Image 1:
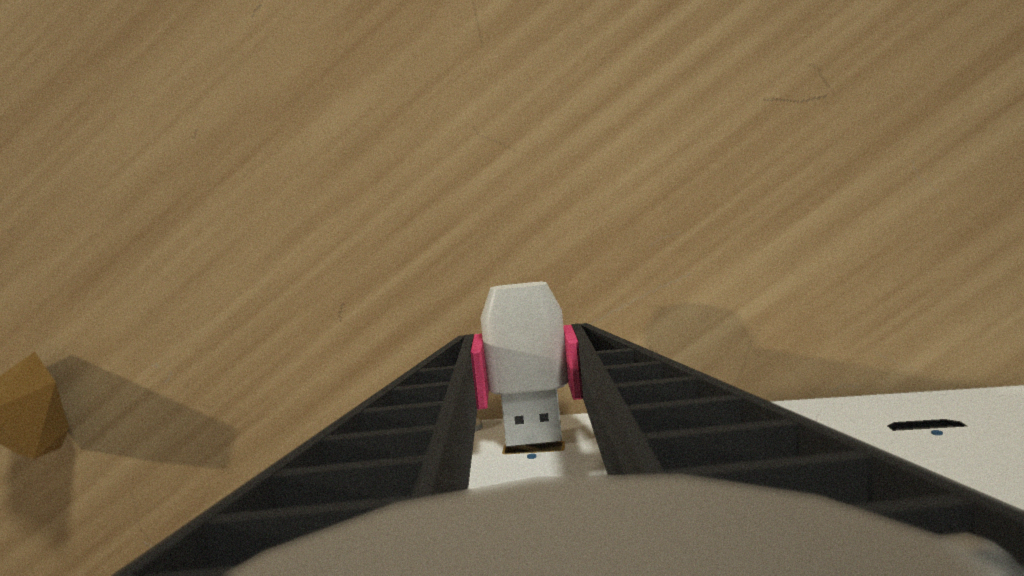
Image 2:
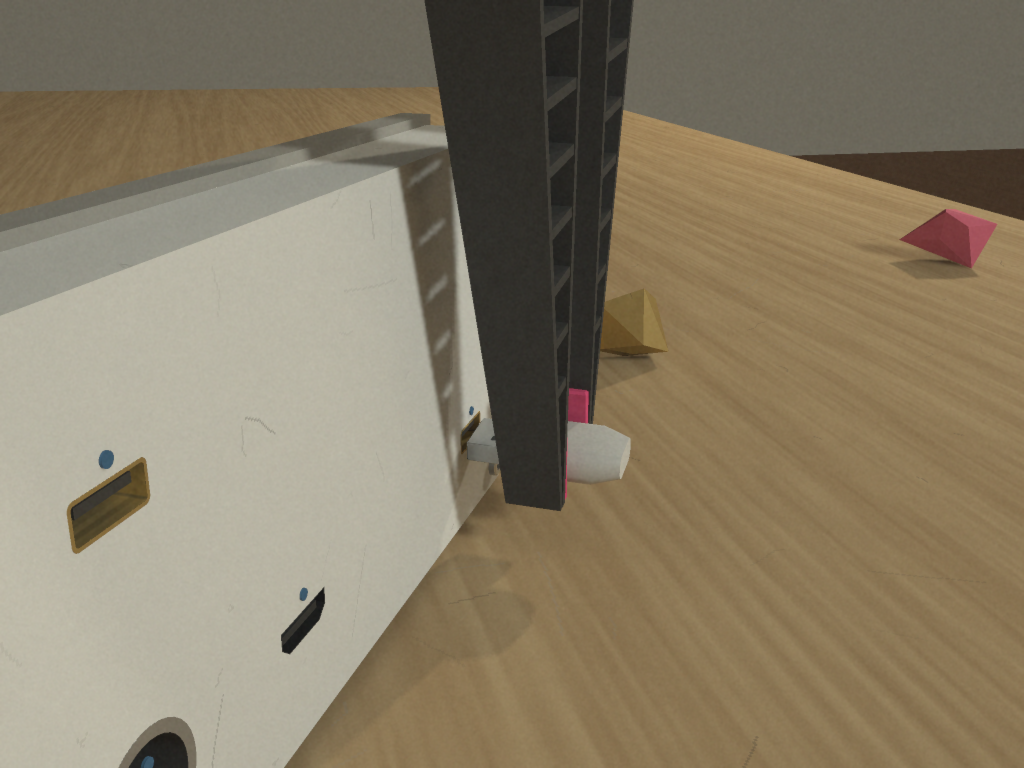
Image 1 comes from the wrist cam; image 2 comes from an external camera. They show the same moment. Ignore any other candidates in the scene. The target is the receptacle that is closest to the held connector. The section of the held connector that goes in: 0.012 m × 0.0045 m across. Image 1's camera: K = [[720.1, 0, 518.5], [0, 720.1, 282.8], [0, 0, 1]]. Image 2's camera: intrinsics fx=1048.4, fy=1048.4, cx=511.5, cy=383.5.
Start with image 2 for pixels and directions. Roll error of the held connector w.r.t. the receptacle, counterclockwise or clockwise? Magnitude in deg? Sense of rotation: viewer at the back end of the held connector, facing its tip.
counterclockwise, 6°
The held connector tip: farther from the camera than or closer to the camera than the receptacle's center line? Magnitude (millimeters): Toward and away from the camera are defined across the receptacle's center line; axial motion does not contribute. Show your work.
Image 2: tip at [475, 438], receptacle at [470, 432]
Image 1: tip at [533, 440], receptacle at [533, 447]
Let g be the gap along the axis, d the offset away from image 2's camera, and s the offset downward in image 2
s ≈ 1.2 mm
In image 2 it looks 1.2 mm out along the axis: 0.95 g + 0.3 d = 1.2
In image 1 it looks 0.2 mm across the axis (right is positive): -0.86 d + 0.51 s = 0.2
Solving: g = 1.1 mm, d = 0.5 mm
Final answer: farther, 0.5 mm
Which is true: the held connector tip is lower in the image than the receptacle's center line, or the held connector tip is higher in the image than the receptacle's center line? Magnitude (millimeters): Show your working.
Tip at [475, 438], receptacle at [470, 432]
Gap along the axis ≈ 1.1 mm
Pushed straight in, it lands at [470, 437]
Its miss has a component of 5.6 px down in the image
Scale that way ≈ 4.49 px/mm
Offset = 5.6 / 4.49 = 1.2 mm
Final answer: lower, 1.2 mm
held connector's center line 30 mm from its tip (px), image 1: [520, 304]
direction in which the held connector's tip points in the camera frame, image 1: [0.10, 0.98, 0.14]
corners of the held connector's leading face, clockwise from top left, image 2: [483, 417], [483, 434], [466, 460], [466, 442]
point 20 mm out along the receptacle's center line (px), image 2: [557, 443]
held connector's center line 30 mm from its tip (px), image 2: [607, 455]
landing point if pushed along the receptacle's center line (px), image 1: [534, 445]
